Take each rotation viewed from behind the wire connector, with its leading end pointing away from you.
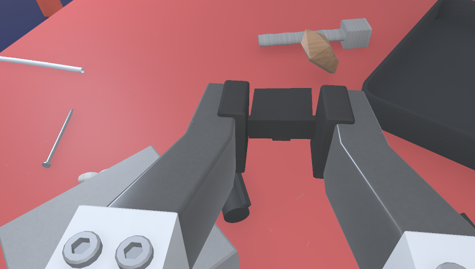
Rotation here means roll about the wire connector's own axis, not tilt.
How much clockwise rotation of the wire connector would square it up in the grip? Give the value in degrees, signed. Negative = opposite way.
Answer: 5.9
